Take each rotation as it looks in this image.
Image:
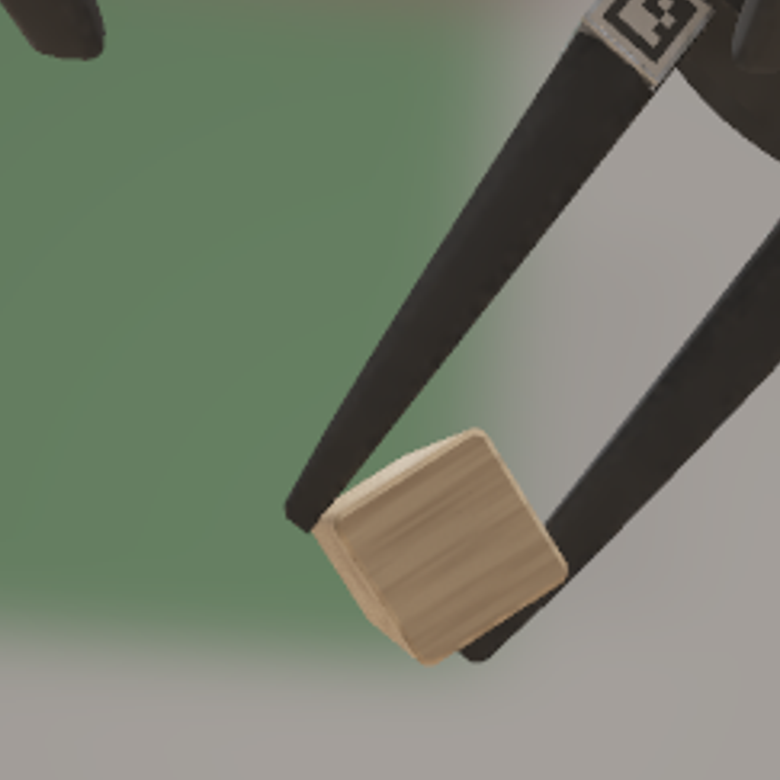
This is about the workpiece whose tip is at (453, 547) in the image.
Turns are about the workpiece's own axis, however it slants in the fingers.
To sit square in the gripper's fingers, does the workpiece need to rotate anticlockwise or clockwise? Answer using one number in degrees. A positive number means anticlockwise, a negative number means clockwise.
+19
